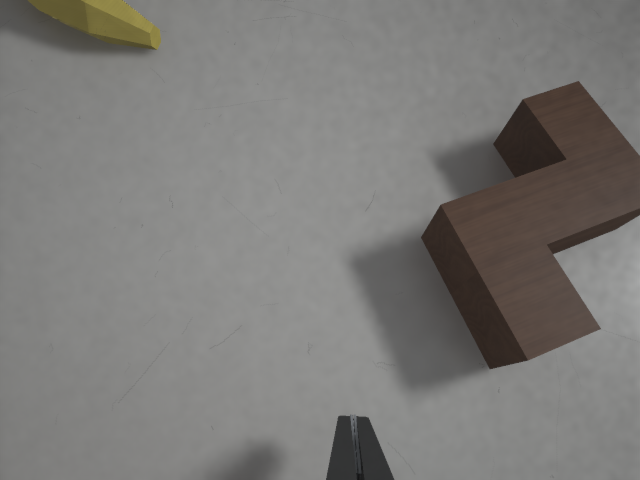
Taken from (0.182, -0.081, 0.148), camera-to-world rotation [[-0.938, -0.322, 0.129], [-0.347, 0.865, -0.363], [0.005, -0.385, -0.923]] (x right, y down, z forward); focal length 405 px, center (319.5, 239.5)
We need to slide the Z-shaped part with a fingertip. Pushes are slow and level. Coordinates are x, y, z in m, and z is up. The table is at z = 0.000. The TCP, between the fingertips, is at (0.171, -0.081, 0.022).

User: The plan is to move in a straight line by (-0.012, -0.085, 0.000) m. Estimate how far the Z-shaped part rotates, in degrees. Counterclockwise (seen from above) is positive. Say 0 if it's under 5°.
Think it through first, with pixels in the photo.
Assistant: The push goes from (352, 423) to (460, 189).
In the photo, it goes mostly up.
The center of mass is at (536, 218). Projected to the push's height, it's at (548, 207).
The push's line passes left of the center of mass.
Pushing up, left of the center of mass, turns it clockwise.
Answer: -18
